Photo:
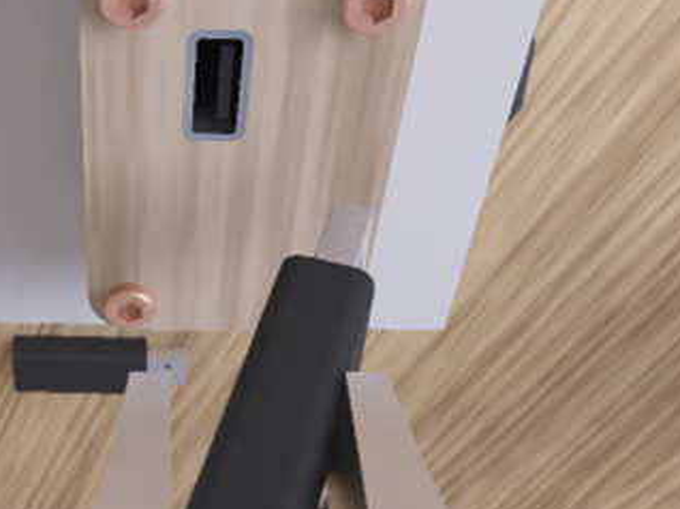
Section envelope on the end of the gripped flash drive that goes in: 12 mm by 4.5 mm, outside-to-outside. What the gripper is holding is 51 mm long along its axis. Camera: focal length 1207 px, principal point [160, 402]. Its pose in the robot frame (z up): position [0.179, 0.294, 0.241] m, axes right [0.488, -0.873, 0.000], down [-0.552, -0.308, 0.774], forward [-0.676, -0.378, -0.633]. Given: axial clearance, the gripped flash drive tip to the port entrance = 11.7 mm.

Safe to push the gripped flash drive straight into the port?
No. Swing the gripped flash drive's back end 18° right and 3° farther from the camera, pivoting on its tip. Move the gripped flash drive 12.6 mm left and 14.5 mm closer to the camera. Then push it straight in.
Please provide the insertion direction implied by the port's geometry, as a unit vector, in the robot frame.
[0.00, 0.00, -1.00]
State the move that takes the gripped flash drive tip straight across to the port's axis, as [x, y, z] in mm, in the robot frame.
[3.7, 18.9, 0.0]
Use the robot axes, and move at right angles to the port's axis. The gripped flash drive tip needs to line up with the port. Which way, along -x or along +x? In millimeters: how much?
3.7 mm +x
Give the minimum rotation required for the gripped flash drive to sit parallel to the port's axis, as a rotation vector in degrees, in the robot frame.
[16, 9, 0]
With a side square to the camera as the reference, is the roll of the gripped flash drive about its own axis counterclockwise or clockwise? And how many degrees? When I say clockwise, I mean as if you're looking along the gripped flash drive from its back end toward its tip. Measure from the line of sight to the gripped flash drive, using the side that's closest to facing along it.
7° counterclockwise
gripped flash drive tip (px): [347, 244]
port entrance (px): [216, 87]
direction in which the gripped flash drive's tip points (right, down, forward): [0.32, -0.73, 0.60]
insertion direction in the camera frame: [0.00, -0.77, 0.63]
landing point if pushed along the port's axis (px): [338, 175]
